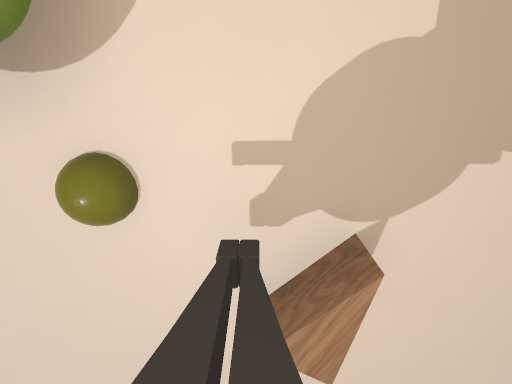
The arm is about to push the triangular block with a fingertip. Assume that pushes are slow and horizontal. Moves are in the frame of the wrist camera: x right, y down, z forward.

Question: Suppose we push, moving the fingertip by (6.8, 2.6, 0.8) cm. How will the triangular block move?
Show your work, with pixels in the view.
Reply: The push goes from (240, 254) to (373, 300).
In the view, it goes mostly right.
The center of mass is at (315, 312). Projected to the push's height, it's at (319, 326).
The push's line passes above the center of mass.
Pushing right, above the center of mass, turns it clockwise.
Answer: It slides, and turns clockwise by about 40° (seen from above).
